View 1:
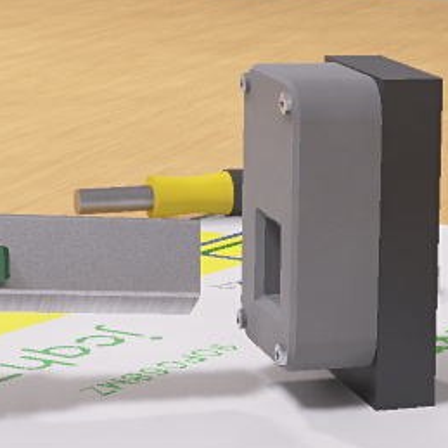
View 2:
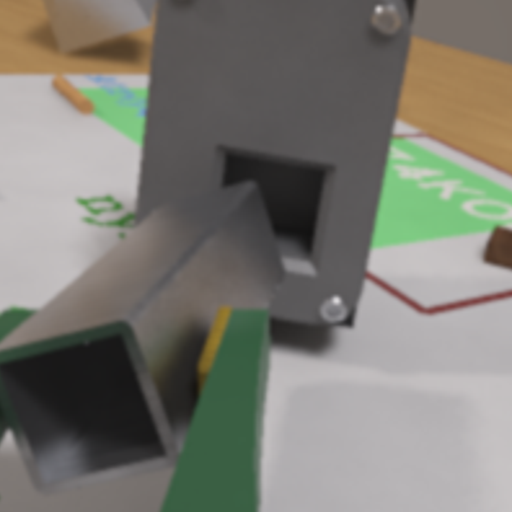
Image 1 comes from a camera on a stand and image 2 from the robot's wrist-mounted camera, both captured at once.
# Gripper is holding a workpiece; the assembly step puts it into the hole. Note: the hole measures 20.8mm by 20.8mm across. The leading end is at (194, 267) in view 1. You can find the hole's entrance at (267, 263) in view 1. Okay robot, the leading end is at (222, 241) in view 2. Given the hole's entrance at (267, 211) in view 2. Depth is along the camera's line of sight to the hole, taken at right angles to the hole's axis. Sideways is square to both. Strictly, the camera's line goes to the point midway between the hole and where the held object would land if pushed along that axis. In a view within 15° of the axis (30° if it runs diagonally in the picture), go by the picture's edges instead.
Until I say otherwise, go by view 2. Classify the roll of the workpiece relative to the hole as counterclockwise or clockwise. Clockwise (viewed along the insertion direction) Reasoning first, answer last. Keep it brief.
Across its leading end, its midline runs from (206, 192) to (239, 289)
Matched to the hole, that would run from (230, 191) to (215, 289)
So it's rolled about 27° counterclockwise
Answer: Counterclockwise
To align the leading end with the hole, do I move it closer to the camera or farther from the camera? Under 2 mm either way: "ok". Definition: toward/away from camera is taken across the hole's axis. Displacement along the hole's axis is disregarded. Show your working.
View 2: leading end at (222, 241), hole at (267, 211)
View 1: leading end at (194, 267), hole at (267, 263)
Let g be the gap along the axis, d the offset away from view 2's camera, and s the offset to the right in view 2
s ≈ -6.3 mm
In view 2 it looks 8.0 mm out along the axis: 0.35 g + 0.94 d + 0.04 s = 8.0
In view 1 it looks 17.8 mm out along the axis: 0.97 g + 0.1 d - 0.23 s = 17.8
Solving: g = 16.6 mm, d = 2.6 mm
Answer: Closer
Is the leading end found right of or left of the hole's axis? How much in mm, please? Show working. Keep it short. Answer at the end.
Leading end at (222, 241), hole at (267, 211)
Gap along the axis ≈ 16.6 mm
Pushed straight in, it lands at (234, 212)
Its miss has a component of 30.8 px left
Scale that way ≈ 4.88 px/mm
Offset = 30.8 / 4.88 = 6.3 mm
Answer: 6.3 mm left
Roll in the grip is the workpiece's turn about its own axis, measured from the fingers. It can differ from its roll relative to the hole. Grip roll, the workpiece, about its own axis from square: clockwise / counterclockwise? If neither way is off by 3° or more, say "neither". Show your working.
Across its leading end, its midline runs from (206, 192) to (239, 289)
Square in the fingers, that would run from (220, 190) to (225, 290)
So it's rolled about 16° counterclockwise
Answer: Counterclockwise
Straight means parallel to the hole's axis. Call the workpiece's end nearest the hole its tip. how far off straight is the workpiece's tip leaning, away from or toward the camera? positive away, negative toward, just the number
+2°
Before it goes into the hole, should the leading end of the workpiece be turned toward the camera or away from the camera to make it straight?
toward
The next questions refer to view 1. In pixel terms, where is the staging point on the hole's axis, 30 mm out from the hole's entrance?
(146, 270)
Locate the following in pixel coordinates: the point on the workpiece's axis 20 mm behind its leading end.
(112, 265)
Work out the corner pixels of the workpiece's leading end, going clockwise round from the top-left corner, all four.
(201, 218), (200, 296), (188, 316), (189, 239)
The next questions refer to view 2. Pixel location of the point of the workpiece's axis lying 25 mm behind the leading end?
(186, 284)
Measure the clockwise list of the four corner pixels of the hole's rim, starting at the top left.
(224, 155), (325, 173), (309, 265), (211, 249)
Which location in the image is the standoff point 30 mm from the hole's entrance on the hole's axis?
(250, 267)
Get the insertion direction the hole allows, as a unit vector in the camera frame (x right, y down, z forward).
[0.00, -0.35, 0.94]
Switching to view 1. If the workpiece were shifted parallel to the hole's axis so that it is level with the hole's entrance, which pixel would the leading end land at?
(260, 263)
